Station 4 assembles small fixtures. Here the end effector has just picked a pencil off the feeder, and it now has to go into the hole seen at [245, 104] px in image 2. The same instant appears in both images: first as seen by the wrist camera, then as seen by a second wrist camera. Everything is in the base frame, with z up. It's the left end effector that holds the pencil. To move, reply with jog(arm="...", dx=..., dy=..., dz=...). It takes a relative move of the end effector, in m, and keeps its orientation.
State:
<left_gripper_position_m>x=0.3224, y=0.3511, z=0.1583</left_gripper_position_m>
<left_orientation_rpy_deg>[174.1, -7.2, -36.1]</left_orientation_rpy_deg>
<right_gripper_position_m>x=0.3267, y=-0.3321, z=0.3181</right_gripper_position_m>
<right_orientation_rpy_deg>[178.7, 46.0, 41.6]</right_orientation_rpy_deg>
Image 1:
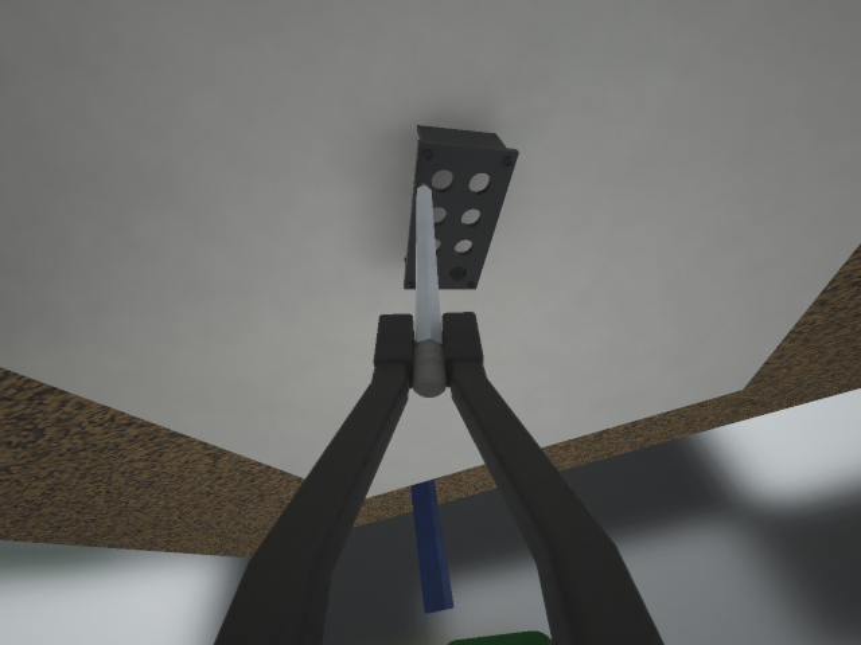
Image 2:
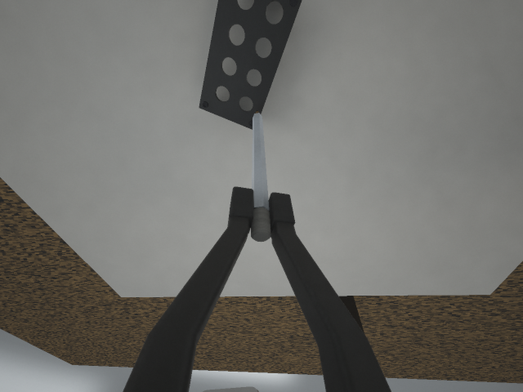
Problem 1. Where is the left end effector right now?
x=0.3224, y=0.3511, z=0.1583
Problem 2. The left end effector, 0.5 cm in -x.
jog(arm="left", dx=-0.0050, dy=0.0000, dz=0.0000)
